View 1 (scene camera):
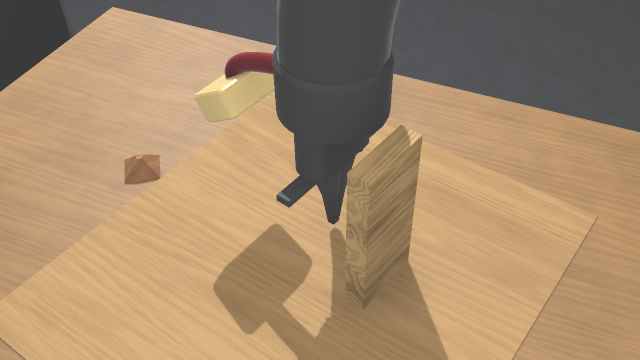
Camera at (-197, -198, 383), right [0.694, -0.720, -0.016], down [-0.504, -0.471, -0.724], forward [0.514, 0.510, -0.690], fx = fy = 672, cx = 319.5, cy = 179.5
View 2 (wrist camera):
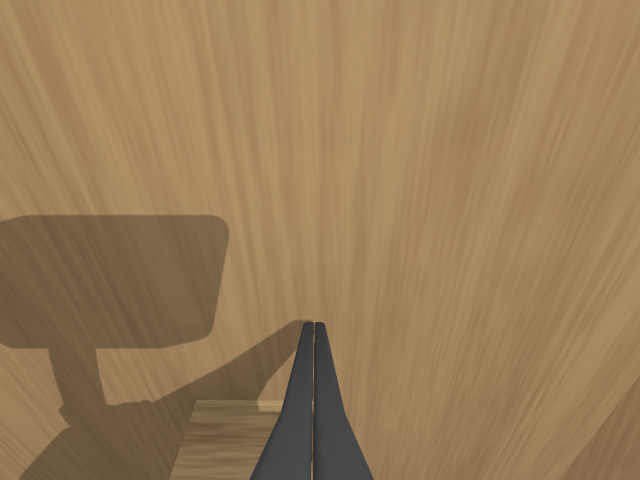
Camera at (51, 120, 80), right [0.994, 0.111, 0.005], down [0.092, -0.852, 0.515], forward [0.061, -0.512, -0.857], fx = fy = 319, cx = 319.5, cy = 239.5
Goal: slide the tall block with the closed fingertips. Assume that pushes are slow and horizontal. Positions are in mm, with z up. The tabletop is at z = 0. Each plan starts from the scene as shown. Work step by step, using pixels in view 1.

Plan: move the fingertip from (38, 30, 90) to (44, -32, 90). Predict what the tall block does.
Center of mass: (381, 221)
Path: (325, 158) to (404, 199)
The push is 90 mm up, and the edge of the base is 8 mm past the center of mass.
Tipping takes table friction over about 0.1, and most tables have more.
Answer: It starts to tip over.

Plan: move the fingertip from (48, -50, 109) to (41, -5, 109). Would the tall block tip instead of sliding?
Center of mass: (381, 221)
Path: (436, 189) to (369, 158)
The push is 109 mm up, and the edge of the base is 9 mm past the center of mass.
Tipping takes table friction over about 0.1, and most tables have more.
Answer: Yes
